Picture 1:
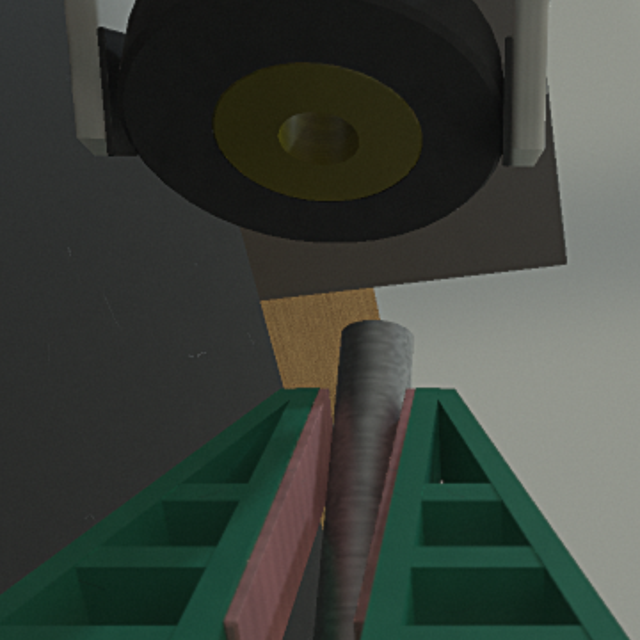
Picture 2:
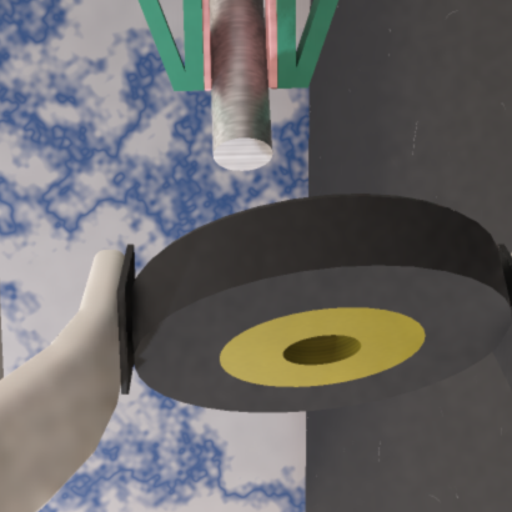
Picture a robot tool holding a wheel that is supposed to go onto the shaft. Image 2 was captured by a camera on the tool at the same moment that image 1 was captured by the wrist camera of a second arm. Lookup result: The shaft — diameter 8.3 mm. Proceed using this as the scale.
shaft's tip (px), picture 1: (377, 336)
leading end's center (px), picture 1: (319, 139)
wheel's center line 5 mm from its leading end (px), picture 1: (320, 108)
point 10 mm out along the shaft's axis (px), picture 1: (382, 263)
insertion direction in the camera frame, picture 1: [0.00, 0.90, -0.43]
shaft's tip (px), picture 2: (243, 154)
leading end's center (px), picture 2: (312, 283)
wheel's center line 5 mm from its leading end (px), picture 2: (317, 320)
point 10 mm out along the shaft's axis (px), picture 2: (245, 216)
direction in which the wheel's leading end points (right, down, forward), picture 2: [-0.09, -0.90, 0.44]
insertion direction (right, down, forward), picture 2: [-0.03, -0.89, 0.45]
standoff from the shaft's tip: 23.5 mm
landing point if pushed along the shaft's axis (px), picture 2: (300, 127)
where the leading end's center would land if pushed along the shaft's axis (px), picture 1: (299, 310)

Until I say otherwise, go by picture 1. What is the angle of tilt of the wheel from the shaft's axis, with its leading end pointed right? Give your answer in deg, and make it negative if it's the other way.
3

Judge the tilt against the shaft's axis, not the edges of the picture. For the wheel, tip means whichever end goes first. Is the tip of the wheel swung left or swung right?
It's swung right.

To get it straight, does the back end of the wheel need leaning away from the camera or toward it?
Toward the camera

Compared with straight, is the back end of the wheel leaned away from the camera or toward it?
Away from the camera

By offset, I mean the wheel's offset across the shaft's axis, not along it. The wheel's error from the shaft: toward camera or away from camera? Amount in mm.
Toward camera, 4.6 mm.

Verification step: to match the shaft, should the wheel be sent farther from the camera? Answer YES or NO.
YES

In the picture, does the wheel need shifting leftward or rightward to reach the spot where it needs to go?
It needs shifting rightward.

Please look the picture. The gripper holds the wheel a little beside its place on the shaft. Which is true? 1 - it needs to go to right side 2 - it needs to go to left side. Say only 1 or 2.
1

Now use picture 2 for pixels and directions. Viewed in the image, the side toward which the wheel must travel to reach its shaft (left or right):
Left

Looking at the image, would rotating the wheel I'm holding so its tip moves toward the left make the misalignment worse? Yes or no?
Yes

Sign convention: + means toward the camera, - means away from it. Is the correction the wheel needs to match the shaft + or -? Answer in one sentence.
The correction is -.

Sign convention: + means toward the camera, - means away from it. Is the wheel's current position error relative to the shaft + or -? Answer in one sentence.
The error is +.
